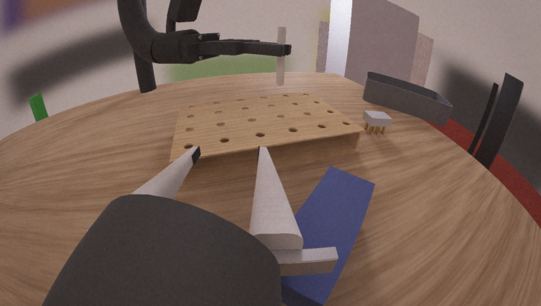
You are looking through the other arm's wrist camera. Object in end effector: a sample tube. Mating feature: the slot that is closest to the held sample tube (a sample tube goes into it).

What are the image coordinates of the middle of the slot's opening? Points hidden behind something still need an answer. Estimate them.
[280, 116]
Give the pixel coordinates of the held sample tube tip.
[279, 85]
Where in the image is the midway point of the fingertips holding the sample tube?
[287, 50]
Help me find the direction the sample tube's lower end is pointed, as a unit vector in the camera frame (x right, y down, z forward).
[-0.02, 0.82, 0.57]
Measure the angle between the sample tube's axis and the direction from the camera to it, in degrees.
75
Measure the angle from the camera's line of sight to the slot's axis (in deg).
66
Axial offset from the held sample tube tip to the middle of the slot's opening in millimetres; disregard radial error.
35.9 mm
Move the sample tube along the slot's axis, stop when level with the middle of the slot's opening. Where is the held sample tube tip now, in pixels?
[278, 116]
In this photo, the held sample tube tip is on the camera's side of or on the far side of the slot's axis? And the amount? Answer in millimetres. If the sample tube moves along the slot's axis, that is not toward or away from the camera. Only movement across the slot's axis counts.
Unclear from this view: probably between 9.0 mm to the camera's side and 3.0 mm to the far side. I'd look again from closer, or from another side.
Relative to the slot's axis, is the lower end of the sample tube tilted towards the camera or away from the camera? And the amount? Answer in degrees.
0°
